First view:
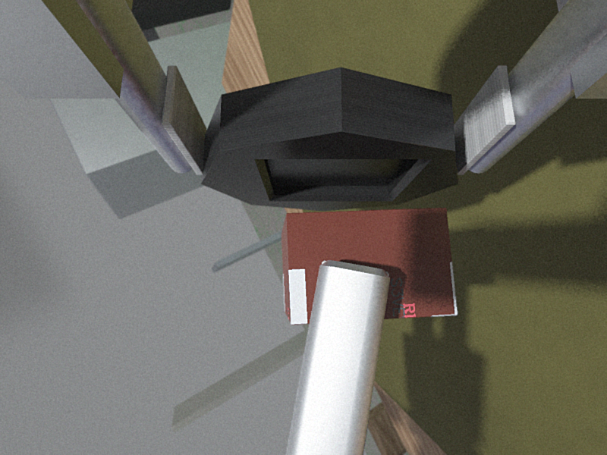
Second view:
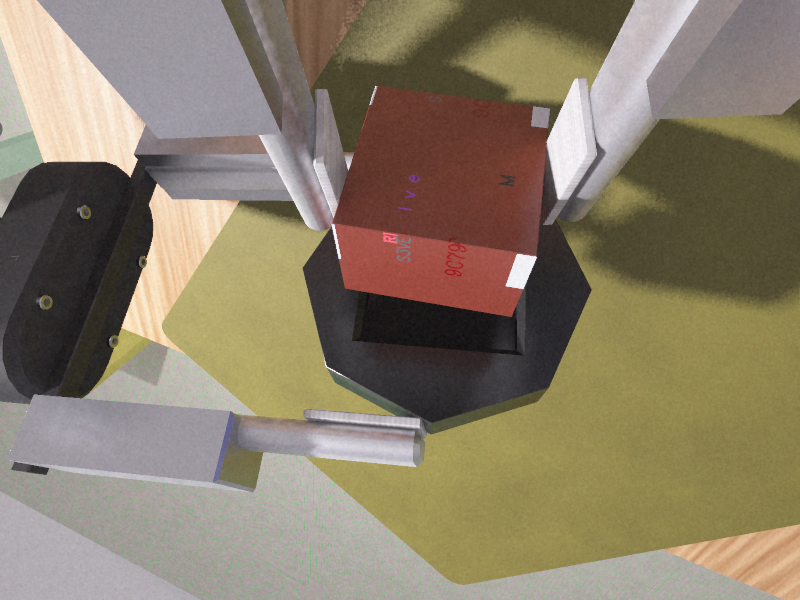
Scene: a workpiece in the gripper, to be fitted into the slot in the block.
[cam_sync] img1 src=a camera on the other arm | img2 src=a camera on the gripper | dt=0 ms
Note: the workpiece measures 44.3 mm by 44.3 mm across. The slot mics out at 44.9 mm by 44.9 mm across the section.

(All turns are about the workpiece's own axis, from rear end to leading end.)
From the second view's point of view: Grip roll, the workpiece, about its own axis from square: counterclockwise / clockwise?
Clockwise
